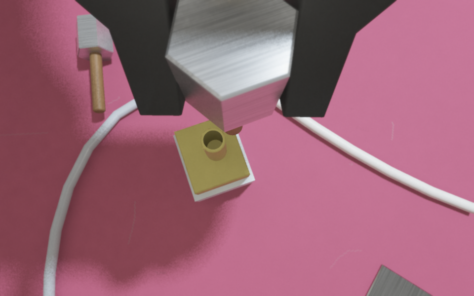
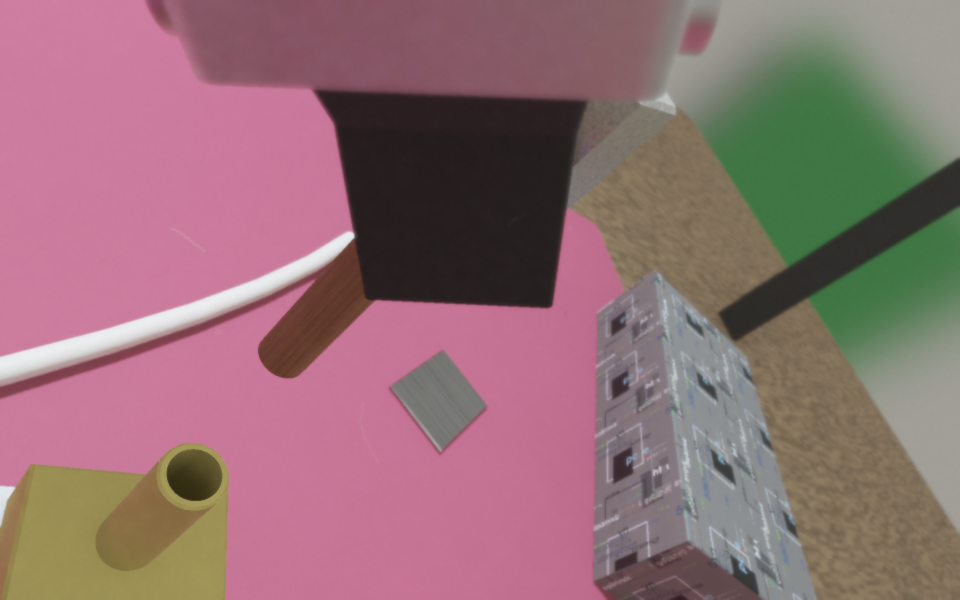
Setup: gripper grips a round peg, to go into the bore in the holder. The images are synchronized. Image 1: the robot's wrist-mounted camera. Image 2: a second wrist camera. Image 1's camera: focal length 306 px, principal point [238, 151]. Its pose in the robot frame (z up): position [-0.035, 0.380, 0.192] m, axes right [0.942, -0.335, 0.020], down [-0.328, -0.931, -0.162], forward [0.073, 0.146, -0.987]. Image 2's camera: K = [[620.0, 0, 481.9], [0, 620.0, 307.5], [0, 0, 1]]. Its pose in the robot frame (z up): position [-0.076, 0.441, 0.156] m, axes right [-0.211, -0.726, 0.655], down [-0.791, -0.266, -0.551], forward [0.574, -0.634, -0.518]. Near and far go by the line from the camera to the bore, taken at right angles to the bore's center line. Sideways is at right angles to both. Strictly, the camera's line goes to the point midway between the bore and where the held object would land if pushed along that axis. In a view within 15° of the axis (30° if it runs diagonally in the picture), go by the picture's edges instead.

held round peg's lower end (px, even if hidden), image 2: [280, 358]
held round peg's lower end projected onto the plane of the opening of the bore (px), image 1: [232, 138]
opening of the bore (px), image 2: [195, 474]
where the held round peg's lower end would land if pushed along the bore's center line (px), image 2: [212, 429]
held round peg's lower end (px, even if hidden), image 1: [232, 125]

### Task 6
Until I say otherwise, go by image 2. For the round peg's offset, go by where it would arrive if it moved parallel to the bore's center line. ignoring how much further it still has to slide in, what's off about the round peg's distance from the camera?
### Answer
it's too far
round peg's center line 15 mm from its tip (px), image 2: [337, 298]
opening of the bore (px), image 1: [213, 139]
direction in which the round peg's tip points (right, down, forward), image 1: [-0.02, 0.16, 0.99]
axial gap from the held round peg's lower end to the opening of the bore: 22.1 mm
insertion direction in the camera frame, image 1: [-0.02, 0.16, 0.99]
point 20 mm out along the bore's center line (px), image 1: [209, 128]
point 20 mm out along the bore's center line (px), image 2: [258, 412]
